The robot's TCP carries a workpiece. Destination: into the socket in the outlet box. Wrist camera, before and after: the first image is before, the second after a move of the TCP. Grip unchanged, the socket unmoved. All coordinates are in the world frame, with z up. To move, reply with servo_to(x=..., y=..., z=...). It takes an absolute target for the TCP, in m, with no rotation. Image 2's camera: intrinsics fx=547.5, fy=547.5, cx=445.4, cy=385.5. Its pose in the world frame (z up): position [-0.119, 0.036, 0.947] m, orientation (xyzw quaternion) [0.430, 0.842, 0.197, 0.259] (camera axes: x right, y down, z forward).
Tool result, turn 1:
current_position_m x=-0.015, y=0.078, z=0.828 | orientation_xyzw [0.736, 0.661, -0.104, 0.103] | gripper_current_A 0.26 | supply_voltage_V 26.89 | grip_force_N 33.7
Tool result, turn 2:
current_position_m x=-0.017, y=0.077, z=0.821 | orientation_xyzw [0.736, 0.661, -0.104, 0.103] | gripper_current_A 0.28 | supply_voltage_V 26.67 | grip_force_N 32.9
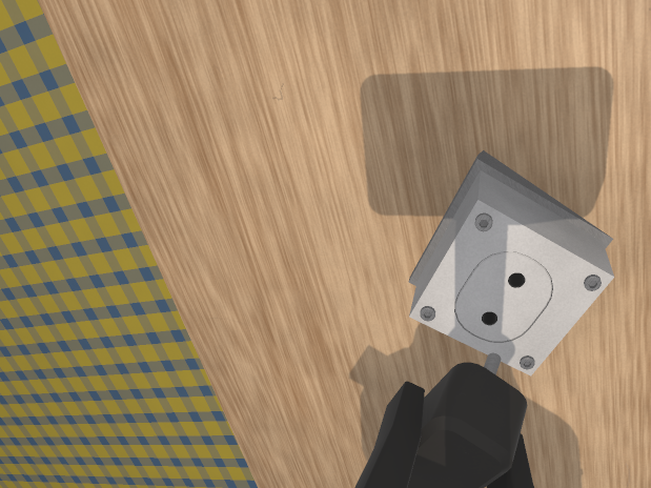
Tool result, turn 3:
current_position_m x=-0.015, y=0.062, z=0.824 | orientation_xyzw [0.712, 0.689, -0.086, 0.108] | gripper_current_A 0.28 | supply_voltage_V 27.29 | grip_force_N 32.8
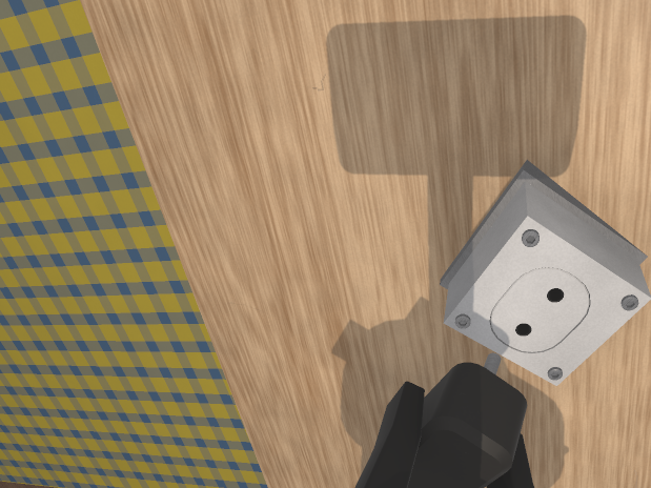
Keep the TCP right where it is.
servo_to(x=-0.015, y=0.062, z=0.824)
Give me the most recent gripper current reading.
0.28 A
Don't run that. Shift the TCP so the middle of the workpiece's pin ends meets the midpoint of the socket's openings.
servo_to(x=-0.025, y=0.072, z=0.783)
